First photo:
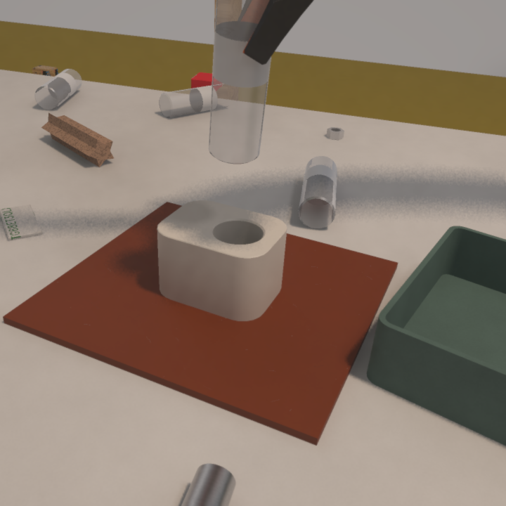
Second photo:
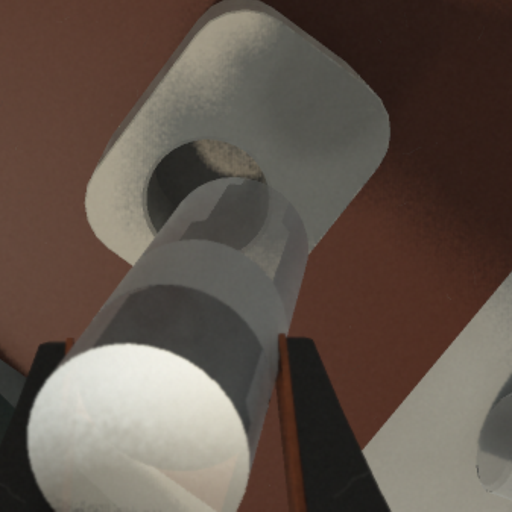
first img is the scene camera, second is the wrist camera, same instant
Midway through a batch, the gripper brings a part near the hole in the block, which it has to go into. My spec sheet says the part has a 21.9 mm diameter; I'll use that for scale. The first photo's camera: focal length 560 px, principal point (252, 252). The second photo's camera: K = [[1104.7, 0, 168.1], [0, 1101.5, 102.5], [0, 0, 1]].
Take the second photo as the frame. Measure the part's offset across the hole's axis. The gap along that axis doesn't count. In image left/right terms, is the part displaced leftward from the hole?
No
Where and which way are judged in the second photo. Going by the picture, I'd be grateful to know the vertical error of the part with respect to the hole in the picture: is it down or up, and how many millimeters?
Up, 2.4 mm
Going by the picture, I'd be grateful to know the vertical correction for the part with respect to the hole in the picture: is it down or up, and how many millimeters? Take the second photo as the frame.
Down, 2.4 mm
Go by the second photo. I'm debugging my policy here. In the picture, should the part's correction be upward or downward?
Downward
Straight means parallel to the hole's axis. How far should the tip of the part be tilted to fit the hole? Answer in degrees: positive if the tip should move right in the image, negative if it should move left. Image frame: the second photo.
-9°
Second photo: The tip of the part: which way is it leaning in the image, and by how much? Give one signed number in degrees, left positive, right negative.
-9°
